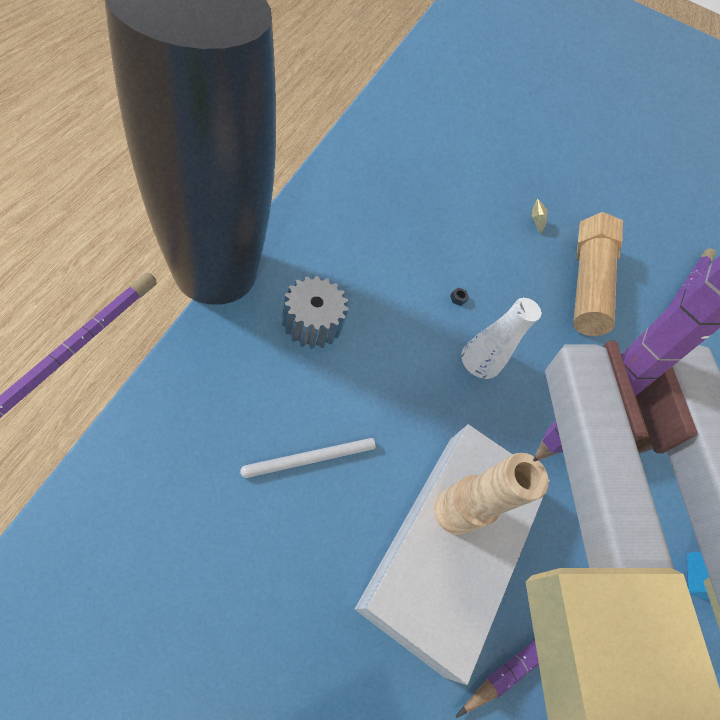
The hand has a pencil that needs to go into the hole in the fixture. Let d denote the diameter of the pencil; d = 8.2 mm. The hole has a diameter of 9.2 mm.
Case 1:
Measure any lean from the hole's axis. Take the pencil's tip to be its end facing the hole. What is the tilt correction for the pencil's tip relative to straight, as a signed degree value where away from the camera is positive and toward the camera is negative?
-10.3°

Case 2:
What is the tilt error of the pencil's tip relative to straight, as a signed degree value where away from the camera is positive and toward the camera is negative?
+10.3°

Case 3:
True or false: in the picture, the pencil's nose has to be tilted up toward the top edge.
True

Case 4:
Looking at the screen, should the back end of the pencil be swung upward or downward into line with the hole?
downward

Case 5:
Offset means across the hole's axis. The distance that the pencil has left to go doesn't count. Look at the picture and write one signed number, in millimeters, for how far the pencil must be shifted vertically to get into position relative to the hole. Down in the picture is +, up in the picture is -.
+3.2 mm

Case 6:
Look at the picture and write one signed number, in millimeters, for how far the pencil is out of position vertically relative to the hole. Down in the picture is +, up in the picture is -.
-3.2 mm

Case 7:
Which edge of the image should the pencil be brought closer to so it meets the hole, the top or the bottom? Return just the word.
bottom

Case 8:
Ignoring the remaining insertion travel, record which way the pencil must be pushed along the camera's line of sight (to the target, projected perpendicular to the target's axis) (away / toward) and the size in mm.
Toward, 4.0 mm

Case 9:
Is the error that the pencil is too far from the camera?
Yes
